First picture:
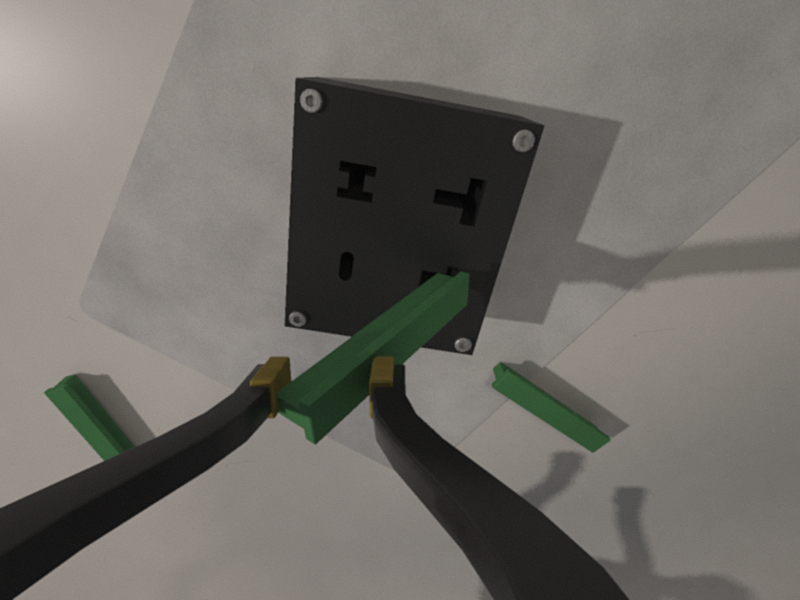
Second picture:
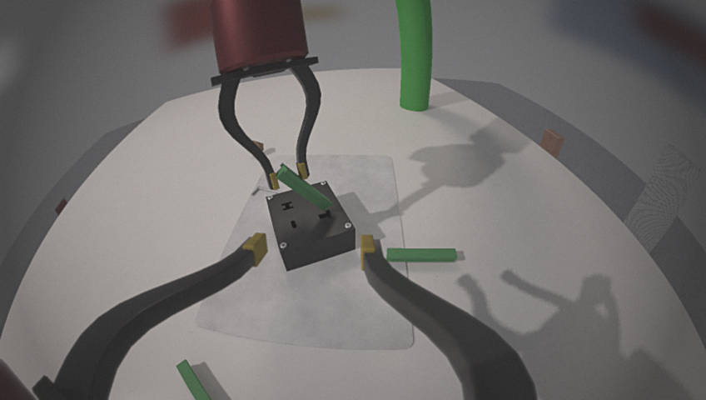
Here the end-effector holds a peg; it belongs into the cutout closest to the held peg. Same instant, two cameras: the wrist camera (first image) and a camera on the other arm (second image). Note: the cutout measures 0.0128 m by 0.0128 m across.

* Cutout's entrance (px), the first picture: [437, 281]
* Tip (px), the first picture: [453, 284]
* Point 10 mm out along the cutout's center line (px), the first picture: [439, 293]
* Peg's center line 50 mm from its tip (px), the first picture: [363, 357]
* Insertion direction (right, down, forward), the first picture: [0.02, -0.48, 0.88]
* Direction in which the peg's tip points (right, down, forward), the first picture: [0.58, -0.43, 0.69]
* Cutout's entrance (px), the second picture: [325, 215]
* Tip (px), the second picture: [327, 205]
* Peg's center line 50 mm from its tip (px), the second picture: [298, 184]
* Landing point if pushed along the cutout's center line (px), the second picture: [327, 211]
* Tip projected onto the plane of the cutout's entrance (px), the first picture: [451, 274]
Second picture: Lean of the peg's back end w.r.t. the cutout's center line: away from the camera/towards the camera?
Towards
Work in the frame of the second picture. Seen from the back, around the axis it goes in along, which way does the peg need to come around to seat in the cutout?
Clockwise
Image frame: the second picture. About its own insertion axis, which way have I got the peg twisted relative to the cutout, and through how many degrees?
Counterclockwise, through 9.9 degrees.
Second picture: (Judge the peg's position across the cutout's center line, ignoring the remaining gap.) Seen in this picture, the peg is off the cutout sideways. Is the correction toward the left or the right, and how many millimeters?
Toward the left, 3 mm
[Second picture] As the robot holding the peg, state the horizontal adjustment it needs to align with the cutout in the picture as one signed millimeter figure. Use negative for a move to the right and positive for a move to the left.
+3 mm
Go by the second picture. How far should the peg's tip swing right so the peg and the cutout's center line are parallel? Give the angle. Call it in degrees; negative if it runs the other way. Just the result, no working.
-29.7
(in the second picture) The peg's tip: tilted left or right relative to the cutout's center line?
Right
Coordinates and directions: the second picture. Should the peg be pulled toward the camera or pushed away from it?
pulled
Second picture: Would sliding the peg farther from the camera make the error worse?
Yes
